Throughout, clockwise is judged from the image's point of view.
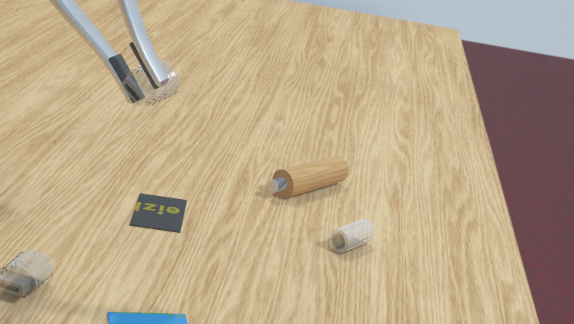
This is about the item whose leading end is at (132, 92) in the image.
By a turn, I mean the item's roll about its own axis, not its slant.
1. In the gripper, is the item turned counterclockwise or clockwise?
counterclockwise
